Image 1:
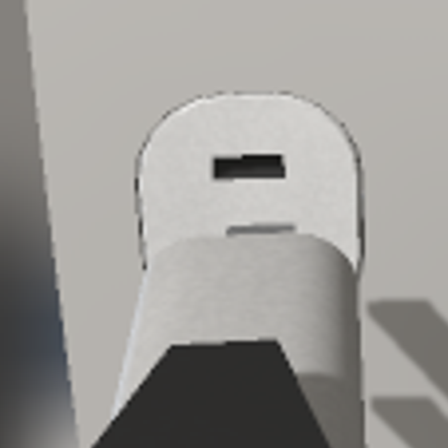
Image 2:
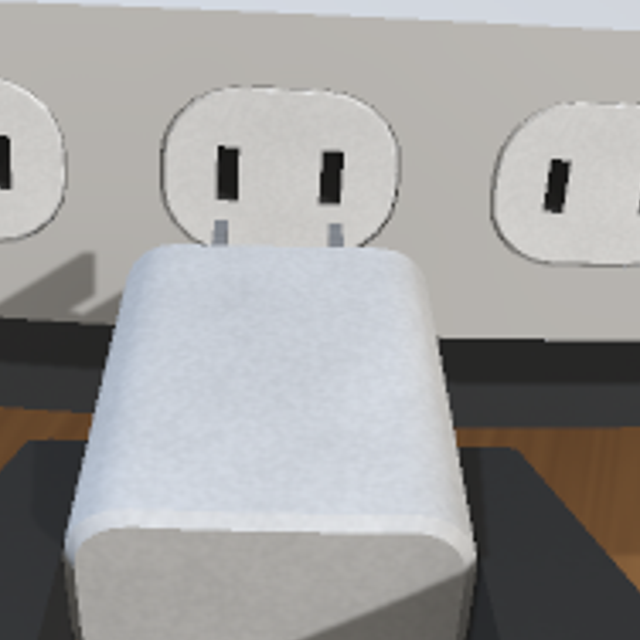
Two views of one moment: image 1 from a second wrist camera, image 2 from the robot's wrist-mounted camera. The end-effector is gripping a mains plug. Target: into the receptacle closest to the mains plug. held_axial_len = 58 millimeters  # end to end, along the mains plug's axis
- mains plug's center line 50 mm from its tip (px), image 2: (270, 543)
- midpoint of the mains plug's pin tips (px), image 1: (266, 287)
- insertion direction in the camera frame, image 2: [-0.01, -0.39, 0.92]
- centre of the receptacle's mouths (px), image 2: (279, 176)
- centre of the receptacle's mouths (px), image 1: (251, 221)
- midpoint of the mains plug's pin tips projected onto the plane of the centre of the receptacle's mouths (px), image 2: (278, 187)
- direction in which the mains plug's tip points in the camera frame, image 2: [0.00, -0.35, 0.94]
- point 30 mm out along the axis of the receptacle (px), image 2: (277, 311)
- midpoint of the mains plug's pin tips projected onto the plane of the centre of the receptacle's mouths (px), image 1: (266, 221)
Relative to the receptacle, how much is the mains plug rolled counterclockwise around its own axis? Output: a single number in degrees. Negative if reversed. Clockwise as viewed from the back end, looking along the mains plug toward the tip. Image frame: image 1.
2
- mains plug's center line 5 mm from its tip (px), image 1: (264, 314)
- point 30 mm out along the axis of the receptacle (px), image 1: (247, 380)
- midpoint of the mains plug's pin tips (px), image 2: (278, 245)
